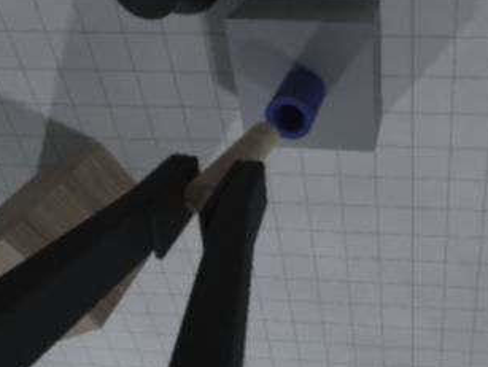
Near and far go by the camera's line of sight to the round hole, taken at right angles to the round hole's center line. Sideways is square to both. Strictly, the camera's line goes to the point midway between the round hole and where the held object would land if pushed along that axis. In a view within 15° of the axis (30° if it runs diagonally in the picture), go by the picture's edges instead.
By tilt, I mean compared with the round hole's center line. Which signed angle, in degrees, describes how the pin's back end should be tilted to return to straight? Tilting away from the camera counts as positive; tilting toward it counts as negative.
+5°

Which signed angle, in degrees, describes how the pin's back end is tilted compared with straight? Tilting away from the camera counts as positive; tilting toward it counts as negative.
-5°

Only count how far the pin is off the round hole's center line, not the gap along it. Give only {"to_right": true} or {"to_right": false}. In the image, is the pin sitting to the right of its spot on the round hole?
{"to_right": false}

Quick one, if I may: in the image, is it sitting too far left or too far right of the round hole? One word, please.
left

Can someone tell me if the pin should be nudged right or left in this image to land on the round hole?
It should be nudged right.

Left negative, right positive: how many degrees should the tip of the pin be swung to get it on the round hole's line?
-8°

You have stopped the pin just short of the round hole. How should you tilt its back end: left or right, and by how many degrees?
Right, 8°
